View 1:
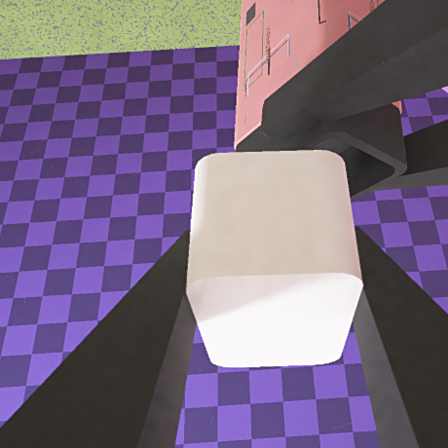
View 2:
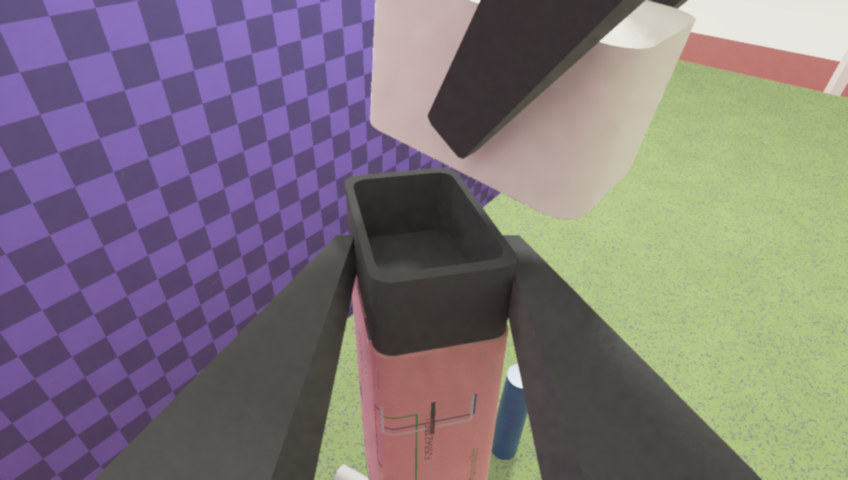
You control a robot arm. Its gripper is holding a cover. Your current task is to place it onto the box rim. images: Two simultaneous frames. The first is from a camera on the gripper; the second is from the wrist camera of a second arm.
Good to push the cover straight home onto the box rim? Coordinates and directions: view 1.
No. Tilt the cover's tail end 3° to the left and 9° further from the camera, pivoting on its leading end. Twist it 38° clockwise, as seen from its tail end. Move the cover 13.2 mm to the right and 13.1 mm further from the camera. Then guide it straight on.

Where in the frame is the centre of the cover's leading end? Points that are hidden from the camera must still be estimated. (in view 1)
(271, 219)

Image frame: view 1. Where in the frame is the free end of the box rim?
(314, 185)

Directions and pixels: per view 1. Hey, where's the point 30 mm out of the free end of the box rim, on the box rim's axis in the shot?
(317, 272)

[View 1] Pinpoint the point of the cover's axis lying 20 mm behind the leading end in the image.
(273, 281)

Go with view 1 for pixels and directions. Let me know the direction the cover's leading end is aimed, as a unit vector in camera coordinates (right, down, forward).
[-0.03, -0.84, 0.55]

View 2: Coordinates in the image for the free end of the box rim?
(420, 214)

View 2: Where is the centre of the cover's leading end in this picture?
(498, 141)

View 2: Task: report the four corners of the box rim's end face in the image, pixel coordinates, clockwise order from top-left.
(342, 176), (452, 166), (524, 264), (371, 285)

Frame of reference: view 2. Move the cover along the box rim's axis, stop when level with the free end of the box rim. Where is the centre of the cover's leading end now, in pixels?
(491, 209)

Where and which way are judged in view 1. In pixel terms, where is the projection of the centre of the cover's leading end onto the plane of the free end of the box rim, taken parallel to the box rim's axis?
(272, 164)
